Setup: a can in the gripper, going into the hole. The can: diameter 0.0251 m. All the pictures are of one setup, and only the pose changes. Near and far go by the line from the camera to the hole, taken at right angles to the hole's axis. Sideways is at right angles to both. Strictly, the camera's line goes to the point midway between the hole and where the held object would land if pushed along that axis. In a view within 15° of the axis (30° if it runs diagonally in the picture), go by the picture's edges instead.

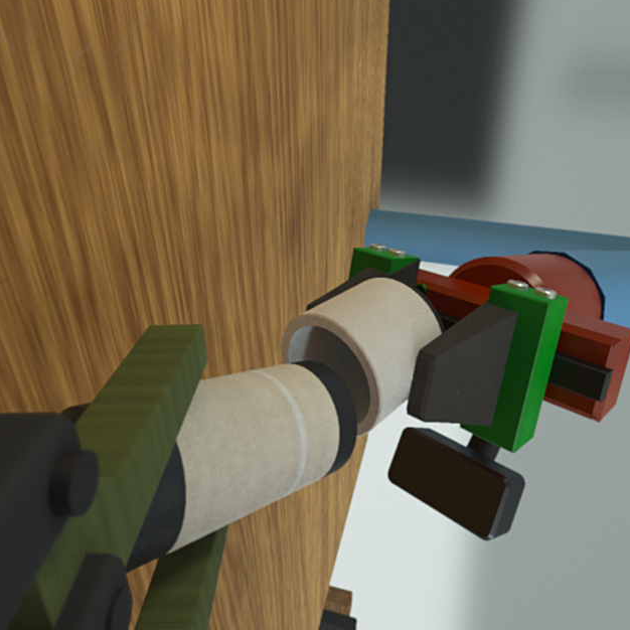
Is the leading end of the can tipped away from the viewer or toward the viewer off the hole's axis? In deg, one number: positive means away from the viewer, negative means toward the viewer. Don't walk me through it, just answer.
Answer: 15
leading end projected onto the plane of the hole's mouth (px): x=345, y=394

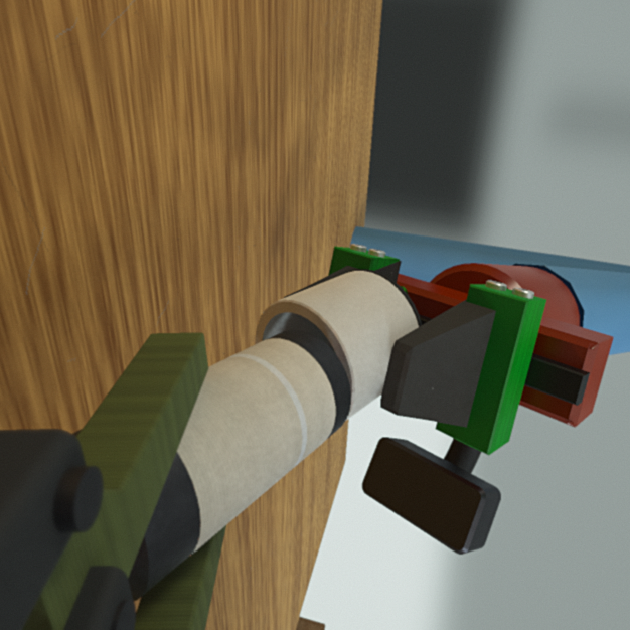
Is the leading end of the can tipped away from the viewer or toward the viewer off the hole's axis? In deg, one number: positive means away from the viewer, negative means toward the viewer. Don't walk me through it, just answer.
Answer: 8
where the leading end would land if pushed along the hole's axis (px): x=318, y=374

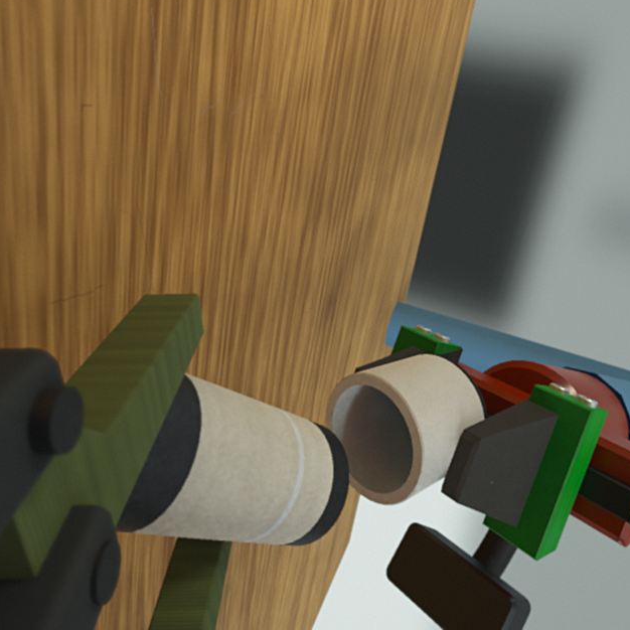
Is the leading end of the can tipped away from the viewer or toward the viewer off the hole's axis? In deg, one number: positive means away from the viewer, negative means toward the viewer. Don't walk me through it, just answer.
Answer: 22
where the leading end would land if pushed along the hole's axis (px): x=370, y=452
